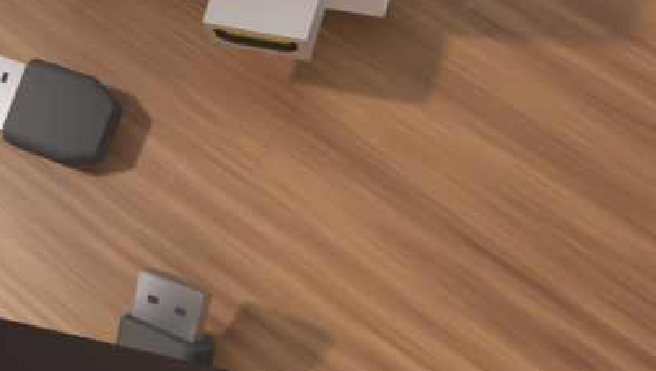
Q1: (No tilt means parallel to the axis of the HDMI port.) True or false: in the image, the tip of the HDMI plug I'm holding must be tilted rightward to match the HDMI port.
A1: True
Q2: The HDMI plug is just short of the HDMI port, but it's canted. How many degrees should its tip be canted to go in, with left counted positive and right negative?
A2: -4°
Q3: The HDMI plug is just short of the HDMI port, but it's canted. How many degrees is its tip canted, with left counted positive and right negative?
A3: +4°
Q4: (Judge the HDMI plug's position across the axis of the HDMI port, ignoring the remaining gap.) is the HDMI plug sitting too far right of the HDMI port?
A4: no
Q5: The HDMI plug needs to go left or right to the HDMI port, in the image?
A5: Right
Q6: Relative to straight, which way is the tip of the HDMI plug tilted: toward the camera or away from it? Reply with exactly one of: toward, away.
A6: toward
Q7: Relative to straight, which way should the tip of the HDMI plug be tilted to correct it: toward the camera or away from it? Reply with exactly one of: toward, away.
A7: away
